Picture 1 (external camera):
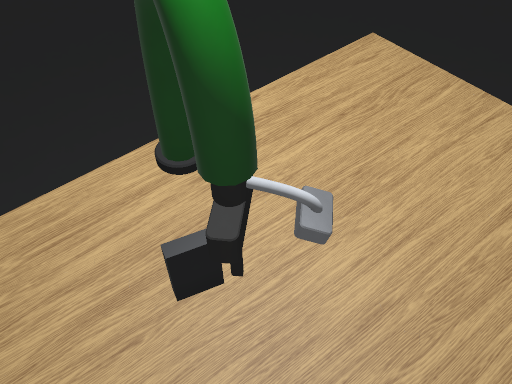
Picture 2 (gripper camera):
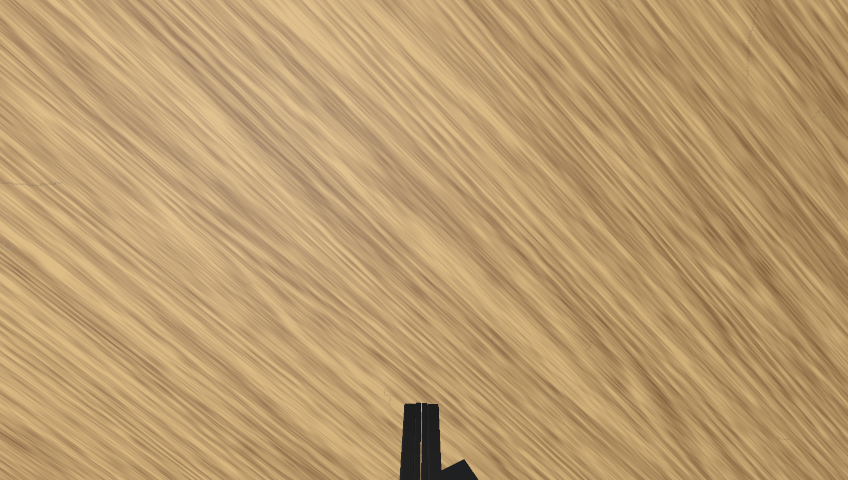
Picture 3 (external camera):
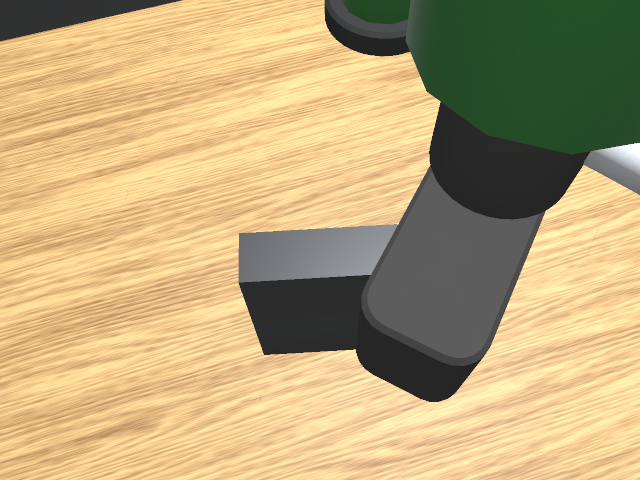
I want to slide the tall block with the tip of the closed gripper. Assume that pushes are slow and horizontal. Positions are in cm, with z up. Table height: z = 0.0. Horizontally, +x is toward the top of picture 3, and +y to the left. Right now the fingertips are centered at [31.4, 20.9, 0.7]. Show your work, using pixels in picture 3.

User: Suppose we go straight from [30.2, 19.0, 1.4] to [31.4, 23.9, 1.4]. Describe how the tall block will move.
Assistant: Center of mass: [321, 298]
Path: [462, 354] to [369, 333]
The line of the push goes through the center of mass.
That leaves almost no lever to turn it.
Answer: It slides along with almost no turn.
